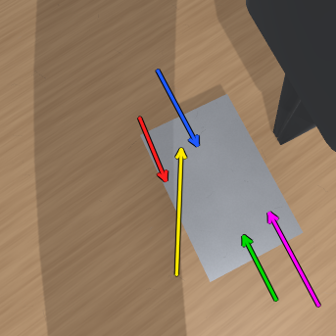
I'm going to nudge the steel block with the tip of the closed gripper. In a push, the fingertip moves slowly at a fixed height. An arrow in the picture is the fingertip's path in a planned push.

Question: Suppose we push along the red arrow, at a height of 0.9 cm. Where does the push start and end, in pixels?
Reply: From (139, 118) to (165, 180)

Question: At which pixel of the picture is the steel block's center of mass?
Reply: (219, 186)

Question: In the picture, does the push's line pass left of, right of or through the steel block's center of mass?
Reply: Left of it

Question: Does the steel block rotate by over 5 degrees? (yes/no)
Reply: yes
